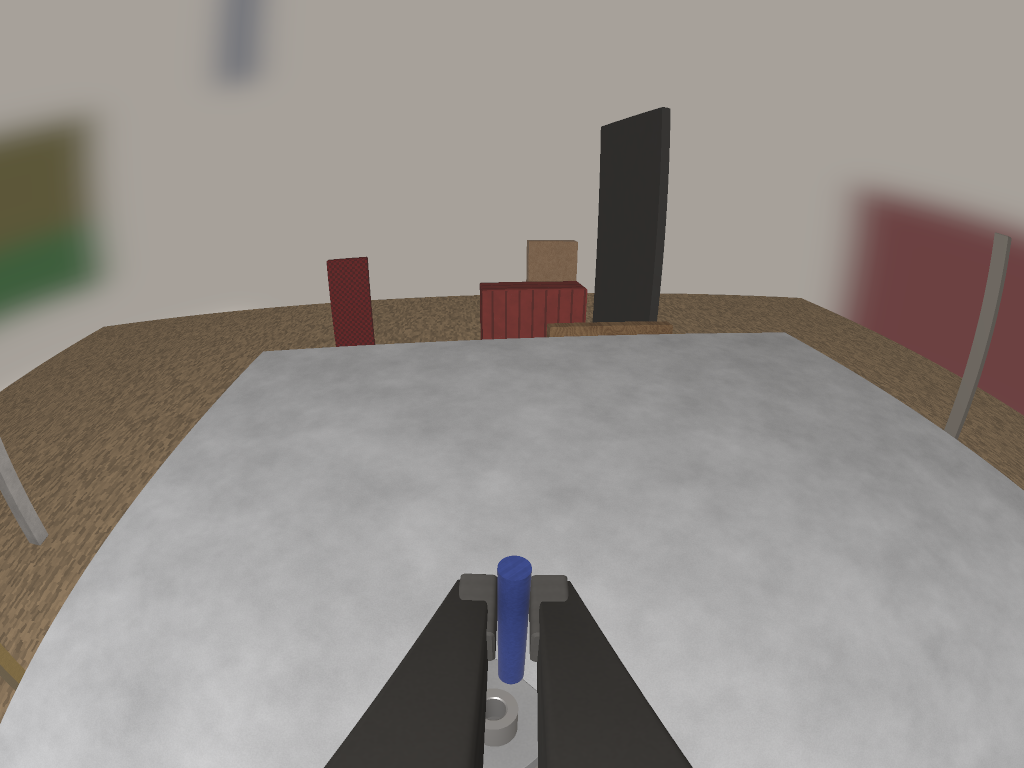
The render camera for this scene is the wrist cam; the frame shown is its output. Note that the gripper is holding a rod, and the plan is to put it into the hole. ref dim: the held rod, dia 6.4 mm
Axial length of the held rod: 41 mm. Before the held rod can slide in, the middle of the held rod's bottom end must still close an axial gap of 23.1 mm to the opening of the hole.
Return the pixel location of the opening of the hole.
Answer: [493, 708]

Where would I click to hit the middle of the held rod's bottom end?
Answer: [511, 673]

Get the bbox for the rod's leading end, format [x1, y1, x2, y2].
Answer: [498, 663, 523, 684]

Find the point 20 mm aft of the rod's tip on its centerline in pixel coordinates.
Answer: [512, 631]

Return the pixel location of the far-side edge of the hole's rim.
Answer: [493, 698]

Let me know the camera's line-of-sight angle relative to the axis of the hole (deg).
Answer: 24

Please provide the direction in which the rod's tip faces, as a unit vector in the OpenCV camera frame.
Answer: [-0.02, 0.91, 0.40]

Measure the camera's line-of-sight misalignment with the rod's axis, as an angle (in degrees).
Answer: 28

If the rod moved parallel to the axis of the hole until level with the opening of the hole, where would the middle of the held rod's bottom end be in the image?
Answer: [510, 709]

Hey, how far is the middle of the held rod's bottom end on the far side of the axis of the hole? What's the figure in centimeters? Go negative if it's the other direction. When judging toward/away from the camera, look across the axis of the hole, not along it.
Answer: 0.0
